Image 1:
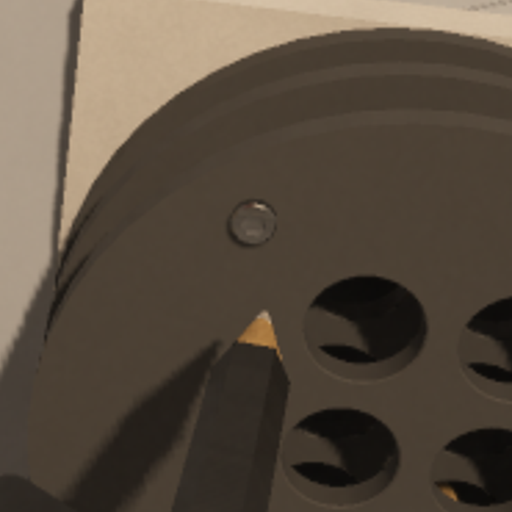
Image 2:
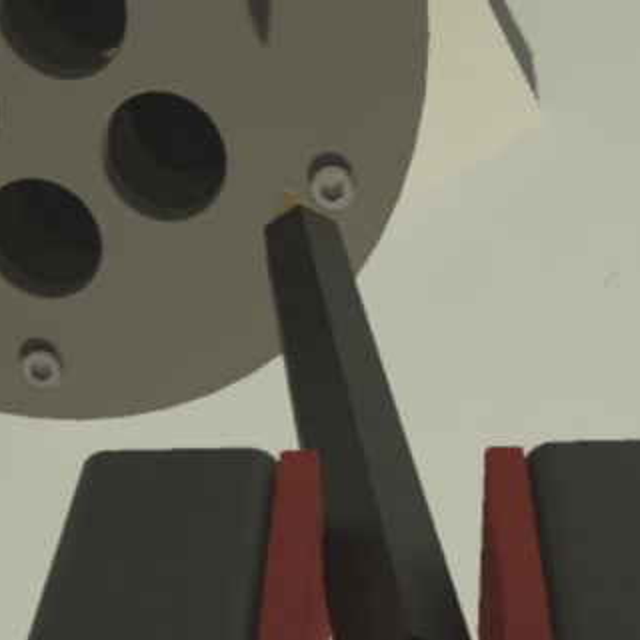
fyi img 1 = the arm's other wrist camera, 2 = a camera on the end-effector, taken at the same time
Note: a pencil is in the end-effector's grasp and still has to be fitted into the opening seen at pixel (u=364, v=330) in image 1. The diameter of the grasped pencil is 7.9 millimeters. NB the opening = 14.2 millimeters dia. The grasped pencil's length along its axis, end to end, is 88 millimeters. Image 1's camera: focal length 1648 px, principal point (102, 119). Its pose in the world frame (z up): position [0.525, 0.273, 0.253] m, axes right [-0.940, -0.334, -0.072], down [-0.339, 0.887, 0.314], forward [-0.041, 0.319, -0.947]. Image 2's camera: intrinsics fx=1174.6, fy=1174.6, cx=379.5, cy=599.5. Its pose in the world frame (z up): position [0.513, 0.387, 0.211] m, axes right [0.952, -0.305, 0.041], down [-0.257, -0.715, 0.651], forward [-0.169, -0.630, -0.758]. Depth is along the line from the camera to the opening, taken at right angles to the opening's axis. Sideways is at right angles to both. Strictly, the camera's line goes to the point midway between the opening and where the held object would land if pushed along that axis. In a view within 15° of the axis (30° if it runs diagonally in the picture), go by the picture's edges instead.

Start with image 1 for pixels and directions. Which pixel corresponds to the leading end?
(264, 314)
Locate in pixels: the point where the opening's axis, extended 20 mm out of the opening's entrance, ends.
(376, 427)
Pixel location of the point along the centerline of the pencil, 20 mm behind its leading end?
(245, 397)
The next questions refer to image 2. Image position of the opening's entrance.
(163, 157)
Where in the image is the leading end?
(288, 192)
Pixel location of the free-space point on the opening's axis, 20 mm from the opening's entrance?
(132, 214)
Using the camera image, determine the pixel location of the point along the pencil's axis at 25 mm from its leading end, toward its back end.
(311, 285)
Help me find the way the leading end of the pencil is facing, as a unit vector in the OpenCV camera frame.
[-0.14, -0.60, 0.79]
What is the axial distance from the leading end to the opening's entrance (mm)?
12.8
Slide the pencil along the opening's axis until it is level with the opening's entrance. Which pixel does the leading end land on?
(296, 157)
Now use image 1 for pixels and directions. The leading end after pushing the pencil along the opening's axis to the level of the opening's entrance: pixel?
(263, 258)
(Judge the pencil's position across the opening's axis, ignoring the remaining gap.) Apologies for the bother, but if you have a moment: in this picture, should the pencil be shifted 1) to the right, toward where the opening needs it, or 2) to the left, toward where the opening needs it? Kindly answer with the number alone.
1
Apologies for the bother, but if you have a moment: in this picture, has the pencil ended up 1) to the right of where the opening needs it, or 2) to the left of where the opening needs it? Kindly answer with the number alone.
2
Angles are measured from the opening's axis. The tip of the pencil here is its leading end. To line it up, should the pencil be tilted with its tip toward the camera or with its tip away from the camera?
Tilt it 7° with its tip toward the camera.
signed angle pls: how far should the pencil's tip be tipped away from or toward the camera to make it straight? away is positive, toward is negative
-7°
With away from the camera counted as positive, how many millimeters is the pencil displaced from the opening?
-10.4 mm
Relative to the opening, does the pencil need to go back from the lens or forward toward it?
Back from the lens, 10.4 mm.
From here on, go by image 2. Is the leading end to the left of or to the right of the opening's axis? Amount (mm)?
13.7 mm right
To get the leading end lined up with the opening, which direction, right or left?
left
